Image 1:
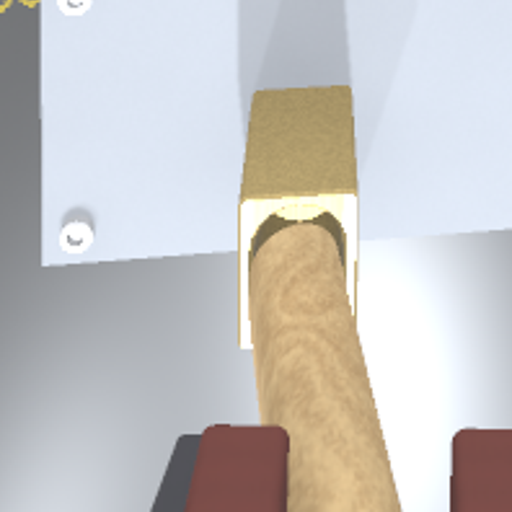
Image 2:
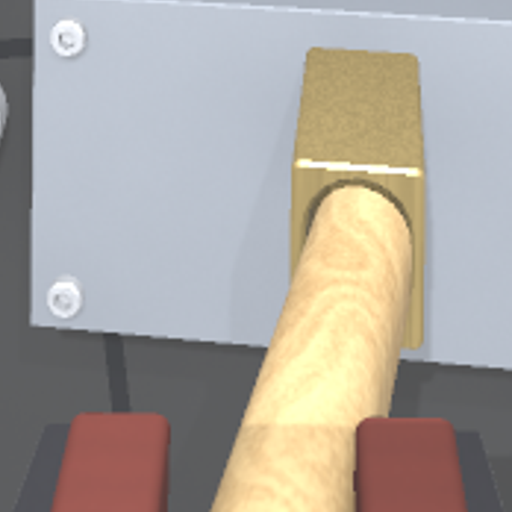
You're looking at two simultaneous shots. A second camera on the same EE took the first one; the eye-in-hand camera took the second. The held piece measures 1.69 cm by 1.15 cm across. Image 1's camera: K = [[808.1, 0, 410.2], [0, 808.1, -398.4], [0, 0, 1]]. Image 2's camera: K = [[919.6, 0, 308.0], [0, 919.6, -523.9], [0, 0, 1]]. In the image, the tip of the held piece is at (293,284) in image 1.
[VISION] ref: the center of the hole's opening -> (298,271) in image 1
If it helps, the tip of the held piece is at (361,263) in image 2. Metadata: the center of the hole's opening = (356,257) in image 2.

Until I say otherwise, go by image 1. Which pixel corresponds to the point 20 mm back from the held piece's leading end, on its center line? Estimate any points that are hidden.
(323,453)
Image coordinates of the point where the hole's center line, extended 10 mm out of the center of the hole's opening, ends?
(296,344)
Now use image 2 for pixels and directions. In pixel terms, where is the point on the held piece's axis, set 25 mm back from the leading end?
(301,484)
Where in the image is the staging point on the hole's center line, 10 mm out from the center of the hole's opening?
(354,338)
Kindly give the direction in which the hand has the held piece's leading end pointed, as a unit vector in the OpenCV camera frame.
[0.27, 0.04, 0.96]
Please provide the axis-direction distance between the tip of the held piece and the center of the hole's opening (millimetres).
1.4 mm
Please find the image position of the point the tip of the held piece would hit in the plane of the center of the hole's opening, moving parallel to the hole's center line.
(361,253)
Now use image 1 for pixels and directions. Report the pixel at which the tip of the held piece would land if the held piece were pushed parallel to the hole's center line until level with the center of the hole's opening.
(294,275)
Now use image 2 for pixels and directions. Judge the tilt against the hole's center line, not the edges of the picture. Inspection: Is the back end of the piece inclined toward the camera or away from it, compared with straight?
The back end is inclined 2° toward the camera.
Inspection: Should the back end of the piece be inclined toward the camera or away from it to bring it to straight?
The back end should be inclined 2° away from the camera.
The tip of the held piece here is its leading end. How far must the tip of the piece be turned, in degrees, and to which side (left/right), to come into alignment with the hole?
11 degrees, left
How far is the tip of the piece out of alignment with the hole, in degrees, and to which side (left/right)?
11 degrees, right
